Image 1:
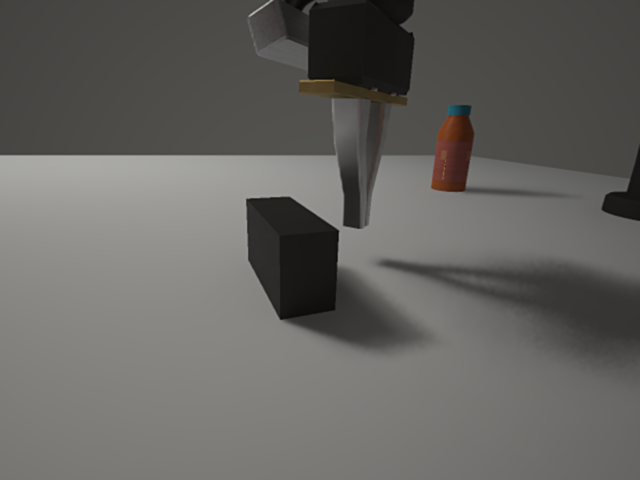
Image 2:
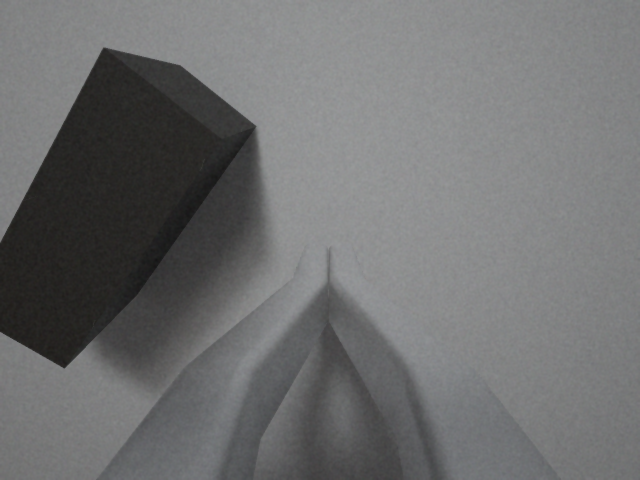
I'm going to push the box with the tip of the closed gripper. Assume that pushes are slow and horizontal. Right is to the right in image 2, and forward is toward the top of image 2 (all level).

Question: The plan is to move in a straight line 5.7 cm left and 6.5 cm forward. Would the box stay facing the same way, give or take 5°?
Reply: No.

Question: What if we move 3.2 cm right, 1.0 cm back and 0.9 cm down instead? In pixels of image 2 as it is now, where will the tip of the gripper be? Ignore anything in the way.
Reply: (424, 282)

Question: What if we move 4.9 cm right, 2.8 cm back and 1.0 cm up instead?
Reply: (490, 367)

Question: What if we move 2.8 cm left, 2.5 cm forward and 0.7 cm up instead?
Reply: (222, 190)
